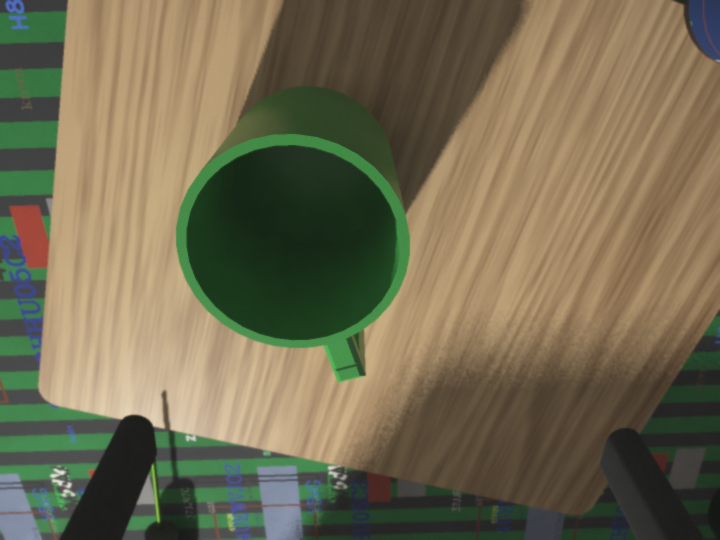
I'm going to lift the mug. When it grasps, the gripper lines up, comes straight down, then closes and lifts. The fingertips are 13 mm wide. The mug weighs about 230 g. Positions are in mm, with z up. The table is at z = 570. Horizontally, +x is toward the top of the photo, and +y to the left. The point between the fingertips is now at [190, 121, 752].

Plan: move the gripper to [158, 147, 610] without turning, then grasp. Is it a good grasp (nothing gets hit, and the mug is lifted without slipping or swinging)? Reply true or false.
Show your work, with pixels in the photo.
Open fingertips: [201, 274] and [413, 282]
Their height above the table: 40 mm
Way in: clear.
The fingers overlap it by 52 mm from their tips.
Width at the pads: 41 mm
Once gripped, the pads press on it head-on.
Weight: about 230 g
Center of mass: [309, 211], 30 mm horizontally from the middle of where it's gripped
The pads can hold that.
Answer: true

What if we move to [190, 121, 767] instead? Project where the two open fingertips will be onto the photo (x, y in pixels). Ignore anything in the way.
[131, 495] and [633, 507]

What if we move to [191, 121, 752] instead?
[154, 435] and [604, 447]
